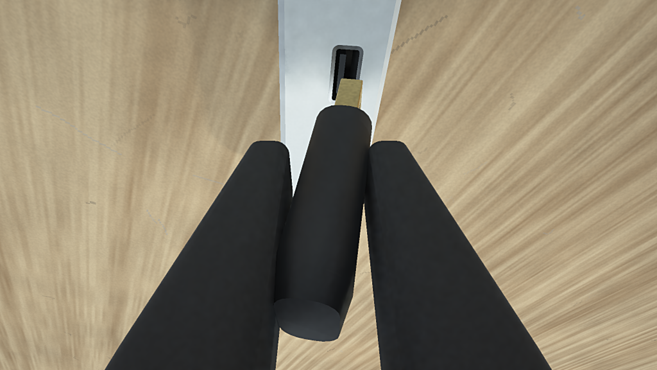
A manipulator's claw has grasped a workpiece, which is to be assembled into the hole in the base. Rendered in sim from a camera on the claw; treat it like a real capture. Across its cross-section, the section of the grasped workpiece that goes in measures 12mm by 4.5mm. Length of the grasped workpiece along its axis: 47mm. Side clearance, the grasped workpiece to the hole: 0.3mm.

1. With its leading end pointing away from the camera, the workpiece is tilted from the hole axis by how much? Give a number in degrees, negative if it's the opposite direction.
-2

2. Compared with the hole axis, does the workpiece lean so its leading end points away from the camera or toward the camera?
toward

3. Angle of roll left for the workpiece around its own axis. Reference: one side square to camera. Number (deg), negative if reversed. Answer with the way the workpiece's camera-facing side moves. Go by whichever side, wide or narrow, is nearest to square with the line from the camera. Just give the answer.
7

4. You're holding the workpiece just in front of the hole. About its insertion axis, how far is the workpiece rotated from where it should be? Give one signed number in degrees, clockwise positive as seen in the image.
-5°

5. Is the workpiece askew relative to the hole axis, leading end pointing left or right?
right

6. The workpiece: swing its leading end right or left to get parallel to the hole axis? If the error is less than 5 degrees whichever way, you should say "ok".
left

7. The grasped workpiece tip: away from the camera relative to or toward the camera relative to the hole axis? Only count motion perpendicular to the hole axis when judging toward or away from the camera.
away

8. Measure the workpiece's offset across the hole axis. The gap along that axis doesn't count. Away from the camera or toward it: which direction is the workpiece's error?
Away from the camera.

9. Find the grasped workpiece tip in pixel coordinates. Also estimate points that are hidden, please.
[350, 103]

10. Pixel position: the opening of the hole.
[345, 76]

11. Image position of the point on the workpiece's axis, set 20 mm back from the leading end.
[337, 169]

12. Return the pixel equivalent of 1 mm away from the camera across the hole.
4.0

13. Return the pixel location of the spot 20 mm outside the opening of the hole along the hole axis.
[351, 127]

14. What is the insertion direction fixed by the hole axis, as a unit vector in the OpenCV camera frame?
[-0.02, -0.70, 0.72]

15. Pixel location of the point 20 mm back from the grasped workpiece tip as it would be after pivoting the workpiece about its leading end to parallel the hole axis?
[358, 165]

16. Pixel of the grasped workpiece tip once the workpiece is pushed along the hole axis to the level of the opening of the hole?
[348, 83]
